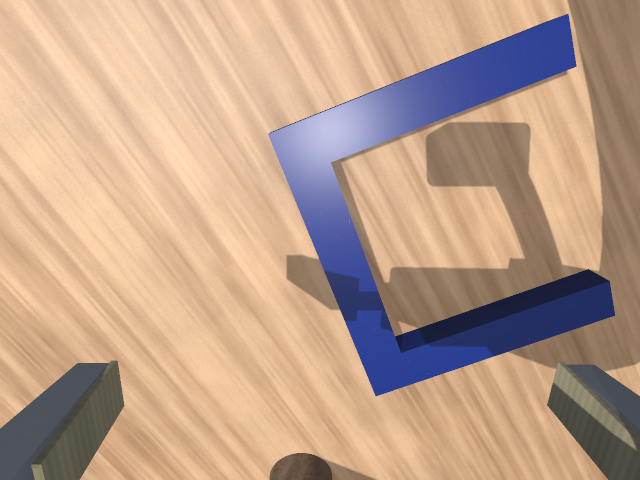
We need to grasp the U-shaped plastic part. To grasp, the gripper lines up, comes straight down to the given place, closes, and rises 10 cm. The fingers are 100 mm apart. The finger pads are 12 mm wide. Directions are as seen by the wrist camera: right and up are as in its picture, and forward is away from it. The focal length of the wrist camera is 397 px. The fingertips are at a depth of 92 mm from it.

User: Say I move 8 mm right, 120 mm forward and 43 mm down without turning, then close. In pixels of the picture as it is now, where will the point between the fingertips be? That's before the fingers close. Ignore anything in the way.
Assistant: (345, 382)

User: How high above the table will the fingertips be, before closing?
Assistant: 8 mm

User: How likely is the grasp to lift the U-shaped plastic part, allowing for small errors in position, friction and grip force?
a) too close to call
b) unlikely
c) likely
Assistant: b
